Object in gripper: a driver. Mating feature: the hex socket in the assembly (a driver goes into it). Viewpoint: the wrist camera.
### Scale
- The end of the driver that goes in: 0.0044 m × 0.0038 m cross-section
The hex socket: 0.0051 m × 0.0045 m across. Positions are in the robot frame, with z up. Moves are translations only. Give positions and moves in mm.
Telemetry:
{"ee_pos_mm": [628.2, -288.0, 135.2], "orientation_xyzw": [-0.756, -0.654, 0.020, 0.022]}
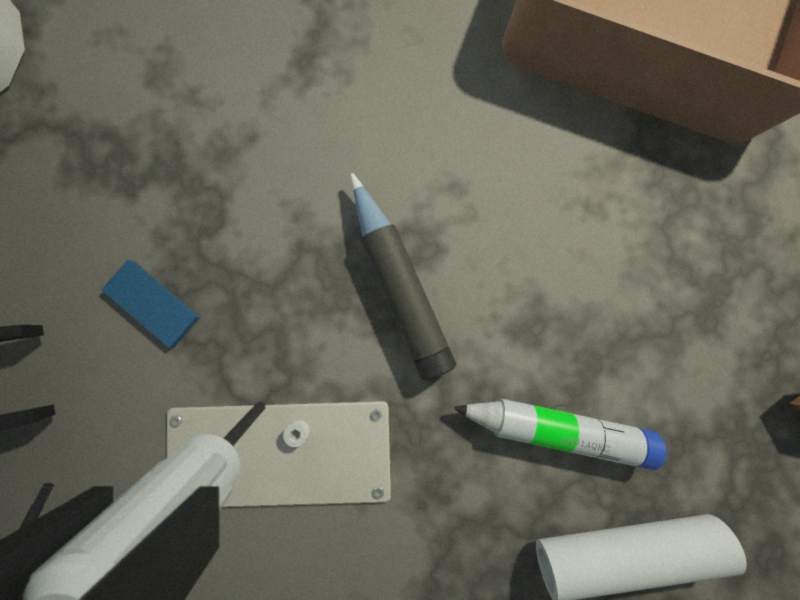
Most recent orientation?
[-0.756, -0.654, 0.020, 0.022]
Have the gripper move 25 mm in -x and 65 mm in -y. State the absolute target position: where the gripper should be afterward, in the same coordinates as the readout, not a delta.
[603.2, -353.0, 135.2]
